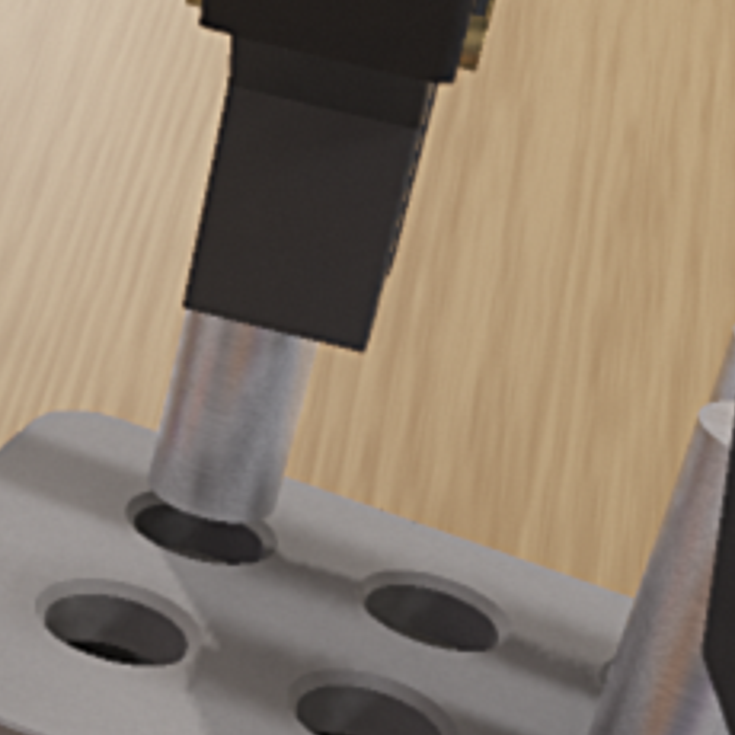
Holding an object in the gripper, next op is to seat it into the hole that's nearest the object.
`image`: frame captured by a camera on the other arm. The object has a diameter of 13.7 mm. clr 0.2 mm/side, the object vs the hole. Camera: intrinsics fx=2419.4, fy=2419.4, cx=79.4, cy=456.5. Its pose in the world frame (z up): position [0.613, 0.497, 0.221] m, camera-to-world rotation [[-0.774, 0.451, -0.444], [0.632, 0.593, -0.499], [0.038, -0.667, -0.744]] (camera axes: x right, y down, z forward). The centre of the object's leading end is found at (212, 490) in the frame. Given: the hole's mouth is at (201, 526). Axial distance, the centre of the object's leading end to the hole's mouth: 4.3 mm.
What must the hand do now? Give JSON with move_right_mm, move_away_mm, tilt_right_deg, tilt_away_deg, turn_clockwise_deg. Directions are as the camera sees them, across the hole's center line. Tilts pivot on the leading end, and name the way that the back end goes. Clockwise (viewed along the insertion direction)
{"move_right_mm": -0.1, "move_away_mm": -0.1, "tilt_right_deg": 1, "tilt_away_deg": 0, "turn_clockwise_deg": 0}
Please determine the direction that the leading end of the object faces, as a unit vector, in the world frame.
[0.37, 0.19, -0.91]
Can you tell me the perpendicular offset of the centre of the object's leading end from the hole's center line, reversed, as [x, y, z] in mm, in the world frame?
[0.1, -0.1, 0.0]
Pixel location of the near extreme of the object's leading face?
(204, 517)
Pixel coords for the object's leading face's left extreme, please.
(147, 474)
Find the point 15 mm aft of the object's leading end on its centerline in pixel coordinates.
(244, 359)
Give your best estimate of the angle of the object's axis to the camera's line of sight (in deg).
65°
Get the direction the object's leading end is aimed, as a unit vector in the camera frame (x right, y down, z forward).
[-0.19, 0.89, 0.42]
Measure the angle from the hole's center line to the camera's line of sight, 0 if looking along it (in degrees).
65°
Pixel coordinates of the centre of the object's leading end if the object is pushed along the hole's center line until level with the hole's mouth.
(202, 526)
